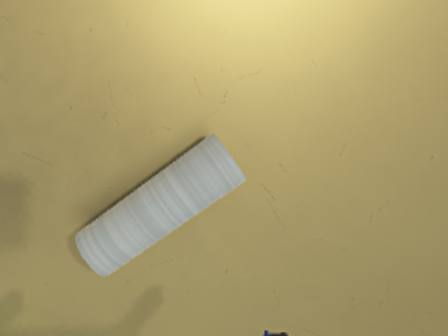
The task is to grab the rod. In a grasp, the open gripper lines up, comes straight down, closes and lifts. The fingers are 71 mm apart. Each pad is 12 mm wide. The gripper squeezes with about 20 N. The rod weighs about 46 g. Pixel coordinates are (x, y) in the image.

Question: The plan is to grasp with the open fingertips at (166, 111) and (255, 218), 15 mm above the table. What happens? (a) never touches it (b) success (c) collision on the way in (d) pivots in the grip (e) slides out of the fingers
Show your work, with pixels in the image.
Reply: Way in: clear.
The fingers overlap it by 13 mm from their tips.
Width at the pads: 27 mm
Once gripped, the pads press on it about 5° from head-on.
Weight: about 46 g
Center of mass: (157, 208), 33 mm horizontally from the middle of where it's gripped
The pads can hold that.
Answer: b
